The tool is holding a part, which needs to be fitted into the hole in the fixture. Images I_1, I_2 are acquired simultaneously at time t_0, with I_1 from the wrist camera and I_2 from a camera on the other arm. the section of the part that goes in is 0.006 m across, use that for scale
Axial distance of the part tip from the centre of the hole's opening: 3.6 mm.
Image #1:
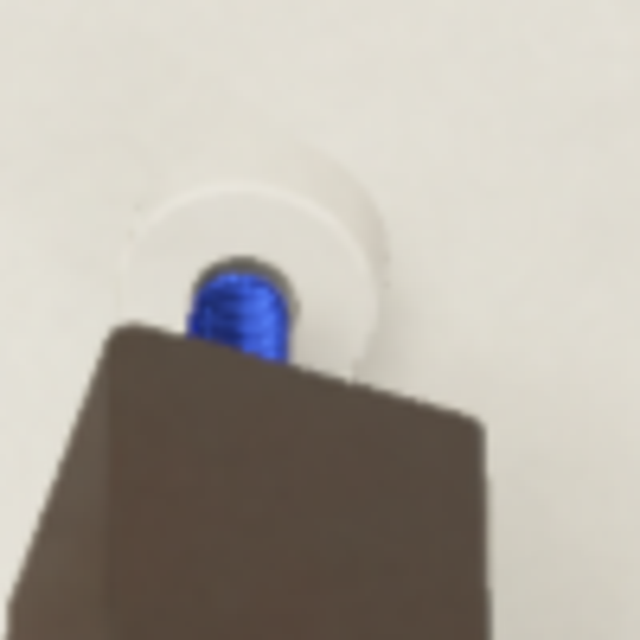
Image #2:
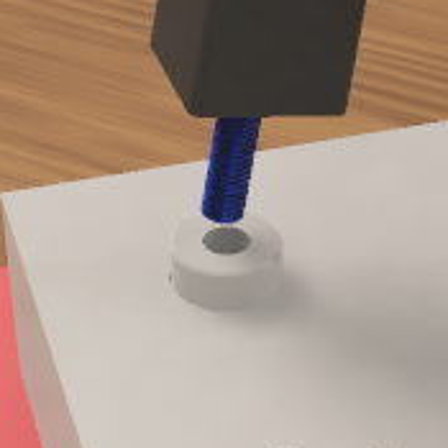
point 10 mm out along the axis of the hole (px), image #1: [217, 396]
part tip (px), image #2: [221, 213]
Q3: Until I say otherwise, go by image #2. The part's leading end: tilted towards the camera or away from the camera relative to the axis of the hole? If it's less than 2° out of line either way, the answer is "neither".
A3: towards
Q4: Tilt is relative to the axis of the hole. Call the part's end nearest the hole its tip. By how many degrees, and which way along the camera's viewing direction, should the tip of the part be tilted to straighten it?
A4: 3° away from the camera
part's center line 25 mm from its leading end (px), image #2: [252, 40]
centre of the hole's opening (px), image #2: [226, 240]
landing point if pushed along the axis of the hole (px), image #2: [221, 235]
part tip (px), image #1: [238, 317]
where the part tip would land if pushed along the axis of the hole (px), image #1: [247, 285]
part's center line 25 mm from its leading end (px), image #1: [239, 583]
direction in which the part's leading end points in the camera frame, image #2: [-0.14, 0.79, 0.60]
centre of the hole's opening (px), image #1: [244, 306]
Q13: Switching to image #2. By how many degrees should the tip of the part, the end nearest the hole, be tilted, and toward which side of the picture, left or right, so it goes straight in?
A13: 8° to the right
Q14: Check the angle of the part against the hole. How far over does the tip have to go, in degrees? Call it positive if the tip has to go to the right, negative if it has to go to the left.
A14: +8°
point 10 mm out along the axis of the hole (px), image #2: [226, 177]
